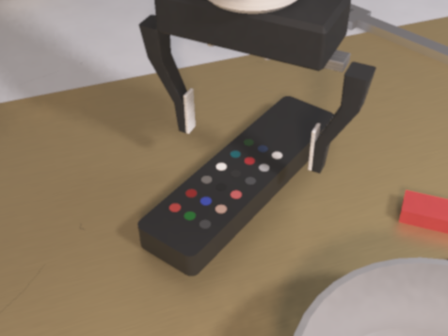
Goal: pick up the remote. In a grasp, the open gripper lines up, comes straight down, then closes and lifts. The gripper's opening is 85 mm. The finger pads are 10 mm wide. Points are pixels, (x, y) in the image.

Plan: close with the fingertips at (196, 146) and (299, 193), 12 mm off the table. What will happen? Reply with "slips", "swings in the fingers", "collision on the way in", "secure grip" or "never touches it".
secure grip
